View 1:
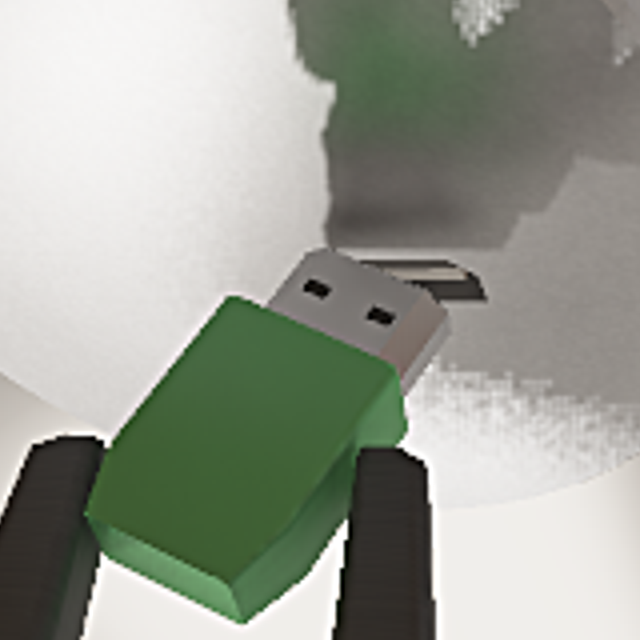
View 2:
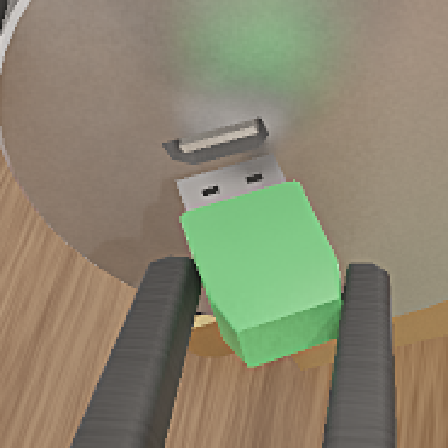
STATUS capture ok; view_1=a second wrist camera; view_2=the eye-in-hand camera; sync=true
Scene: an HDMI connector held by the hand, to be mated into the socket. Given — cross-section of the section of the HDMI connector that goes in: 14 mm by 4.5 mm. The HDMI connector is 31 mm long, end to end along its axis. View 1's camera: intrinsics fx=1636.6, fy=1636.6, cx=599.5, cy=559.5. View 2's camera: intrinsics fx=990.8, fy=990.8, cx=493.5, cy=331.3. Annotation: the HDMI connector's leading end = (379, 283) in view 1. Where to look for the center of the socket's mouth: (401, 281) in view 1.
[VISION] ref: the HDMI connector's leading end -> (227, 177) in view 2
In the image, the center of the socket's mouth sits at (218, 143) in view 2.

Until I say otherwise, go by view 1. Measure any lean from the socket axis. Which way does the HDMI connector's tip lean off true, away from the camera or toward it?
Toward
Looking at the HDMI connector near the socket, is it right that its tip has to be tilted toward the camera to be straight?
No
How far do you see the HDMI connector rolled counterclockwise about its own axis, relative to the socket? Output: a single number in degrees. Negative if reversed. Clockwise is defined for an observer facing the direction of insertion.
-13
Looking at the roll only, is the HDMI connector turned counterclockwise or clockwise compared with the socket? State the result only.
Clockwise
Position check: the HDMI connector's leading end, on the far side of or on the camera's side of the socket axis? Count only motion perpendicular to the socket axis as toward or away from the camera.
Camera's side
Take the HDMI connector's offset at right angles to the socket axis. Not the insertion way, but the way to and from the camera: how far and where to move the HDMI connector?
3.0 mm farther from the camera
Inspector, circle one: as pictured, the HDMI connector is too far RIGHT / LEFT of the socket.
Left
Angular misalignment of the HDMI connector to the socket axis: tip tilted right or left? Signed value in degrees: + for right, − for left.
15
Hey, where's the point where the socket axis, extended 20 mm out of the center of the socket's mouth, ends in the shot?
(338, 463)
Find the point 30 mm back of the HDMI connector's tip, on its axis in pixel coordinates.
(174, 557)
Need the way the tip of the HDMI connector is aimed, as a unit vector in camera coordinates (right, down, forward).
[0.47, -0.77, 0.43]
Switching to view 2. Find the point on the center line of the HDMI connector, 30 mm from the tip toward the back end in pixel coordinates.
(290, 325)
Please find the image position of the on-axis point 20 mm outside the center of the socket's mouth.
(215, 250)
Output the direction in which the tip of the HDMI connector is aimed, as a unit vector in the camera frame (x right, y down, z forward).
[-0.42, -0.71, 0.57]
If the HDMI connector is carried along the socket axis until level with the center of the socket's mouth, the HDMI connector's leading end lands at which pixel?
(228, 160)
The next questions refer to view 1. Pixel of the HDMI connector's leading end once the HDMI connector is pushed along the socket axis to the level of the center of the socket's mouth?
(390, 253)
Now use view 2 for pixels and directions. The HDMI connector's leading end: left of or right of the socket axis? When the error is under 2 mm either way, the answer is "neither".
neither
